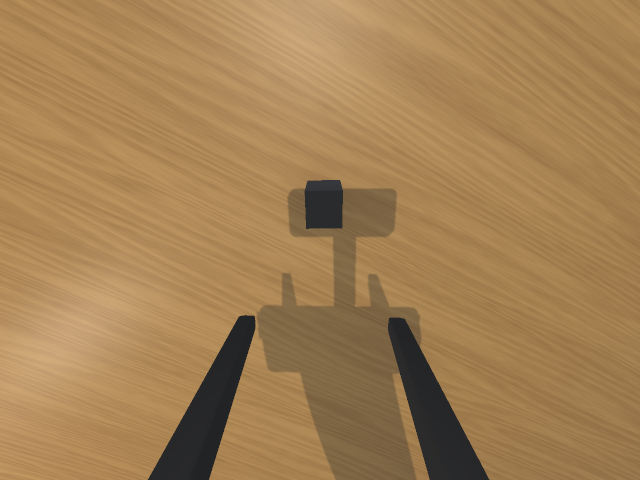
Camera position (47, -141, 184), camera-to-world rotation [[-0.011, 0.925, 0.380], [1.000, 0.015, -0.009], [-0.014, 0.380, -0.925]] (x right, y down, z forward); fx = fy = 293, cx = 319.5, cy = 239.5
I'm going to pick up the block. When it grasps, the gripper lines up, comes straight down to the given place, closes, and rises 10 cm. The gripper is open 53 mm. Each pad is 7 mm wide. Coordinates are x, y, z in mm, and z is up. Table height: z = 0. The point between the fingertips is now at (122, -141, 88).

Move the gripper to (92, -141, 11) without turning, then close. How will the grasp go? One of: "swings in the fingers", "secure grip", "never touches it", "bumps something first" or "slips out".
secure grip

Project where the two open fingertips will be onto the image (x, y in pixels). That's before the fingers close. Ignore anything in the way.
(280, 199) and (368, 200)

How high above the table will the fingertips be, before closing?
11 mm

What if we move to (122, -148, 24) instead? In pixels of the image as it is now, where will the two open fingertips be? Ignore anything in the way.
(266, 253) and (354, 254)

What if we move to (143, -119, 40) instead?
(314, 299) and (406, 300)
